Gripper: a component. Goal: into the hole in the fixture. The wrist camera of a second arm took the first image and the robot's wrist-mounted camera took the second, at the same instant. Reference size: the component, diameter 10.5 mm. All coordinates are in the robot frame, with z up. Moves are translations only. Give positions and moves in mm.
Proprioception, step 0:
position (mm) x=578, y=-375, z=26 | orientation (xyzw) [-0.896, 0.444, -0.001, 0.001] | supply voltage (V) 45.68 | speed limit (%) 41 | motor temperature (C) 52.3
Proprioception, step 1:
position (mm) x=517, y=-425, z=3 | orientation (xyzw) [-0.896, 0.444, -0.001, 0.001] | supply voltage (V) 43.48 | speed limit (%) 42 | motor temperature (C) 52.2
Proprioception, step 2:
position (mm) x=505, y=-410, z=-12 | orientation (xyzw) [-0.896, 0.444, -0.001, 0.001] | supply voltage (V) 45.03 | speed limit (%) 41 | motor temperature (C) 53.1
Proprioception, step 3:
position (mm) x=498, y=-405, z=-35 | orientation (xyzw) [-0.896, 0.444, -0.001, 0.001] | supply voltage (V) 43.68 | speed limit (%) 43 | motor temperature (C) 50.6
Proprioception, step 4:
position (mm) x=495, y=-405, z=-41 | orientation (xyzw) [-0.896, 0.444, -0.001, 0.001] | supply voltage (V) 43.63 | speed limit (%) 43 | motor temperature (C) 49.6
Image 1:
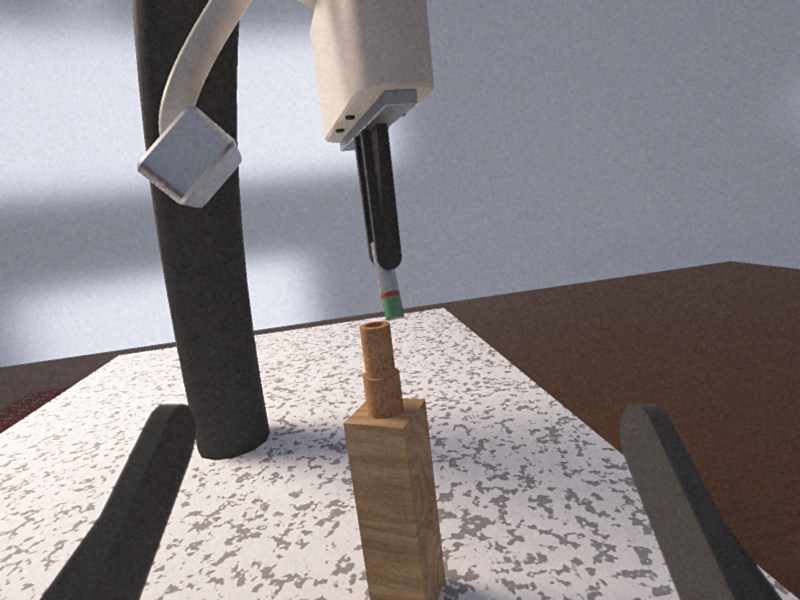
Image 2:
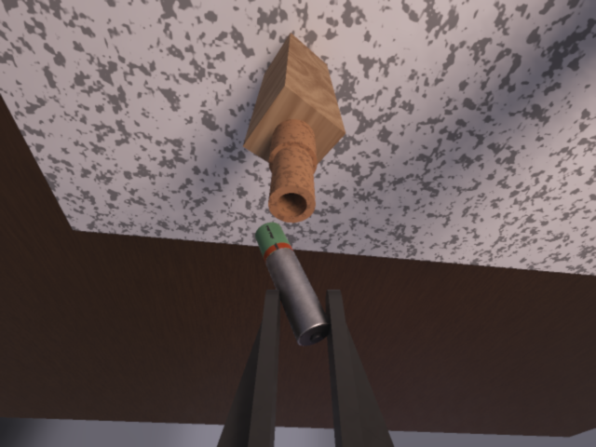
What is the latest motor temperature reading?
49.6 C
